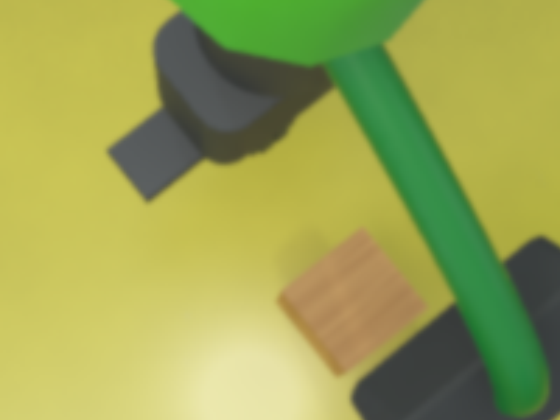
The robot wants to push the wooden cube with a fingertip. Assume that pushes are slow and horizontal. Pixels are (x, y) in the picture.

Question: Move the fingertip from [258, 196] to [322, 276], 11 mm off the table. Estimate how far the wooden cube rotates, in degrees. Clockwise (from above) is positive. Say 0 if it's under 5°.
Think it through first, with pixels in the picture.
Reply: In the picture, it goes mostly down.
The center of mass is at [349, 304].
The push's line passes through the center of mass.
Pushing down, through the center of mass, slides it with almost no turn.
Answer: 0
